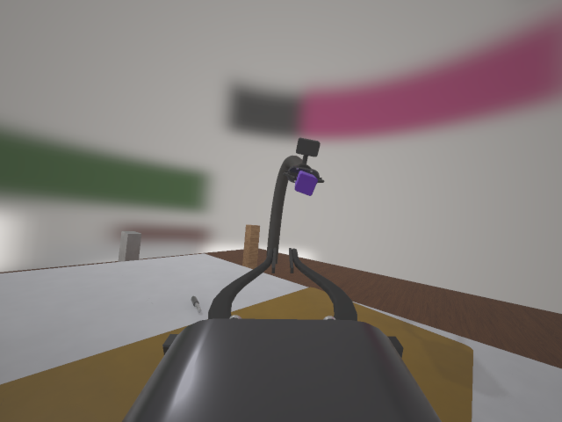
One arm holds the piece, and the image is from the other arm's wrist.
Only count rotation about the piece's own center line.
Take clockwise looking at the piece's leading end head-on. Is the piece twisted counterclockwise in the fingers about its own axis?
no
